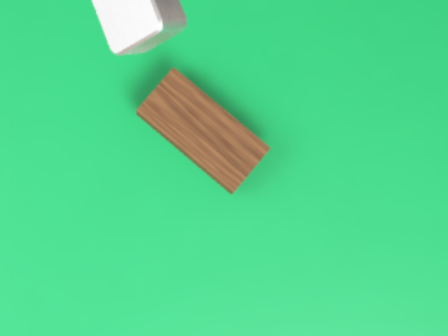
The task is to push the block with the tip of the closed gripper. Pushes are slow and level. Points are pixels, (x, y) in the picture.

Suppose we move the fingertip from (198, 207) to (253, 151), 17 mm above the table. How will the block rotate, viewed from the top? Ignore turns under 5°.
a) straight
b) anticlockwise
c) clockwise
b
